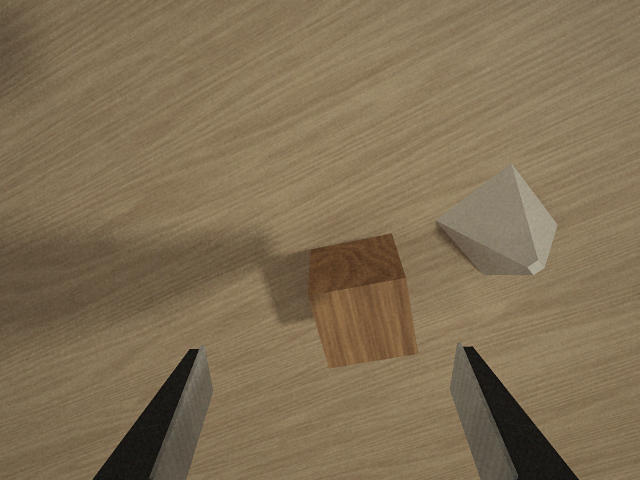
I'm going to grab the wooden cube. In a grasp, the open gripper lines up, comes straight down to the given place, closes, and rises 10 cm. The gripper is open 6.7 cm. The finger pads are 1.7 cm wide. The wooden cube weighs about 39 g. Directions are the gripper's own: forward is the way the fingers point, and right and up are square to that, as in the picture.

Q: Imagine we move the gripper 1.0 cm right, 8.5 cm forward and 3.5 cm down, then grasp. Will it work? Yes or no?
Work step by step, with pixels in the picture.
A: Open fingertips: (281, 297) and (417, 295)
Their height above the table: 1.1 cm
Way in: clear.
The fingers overlap it by 2.9 cm from their tips.
Width at the pads: 4.2 cm
Once gripped, the pads press on it about 5° from head-on.
Weight: about 39 g
Center of mass: (361, 298), 0.5 cm horizontally from the middle of where it's gripped
The pads can hold that.
Answer: Yes
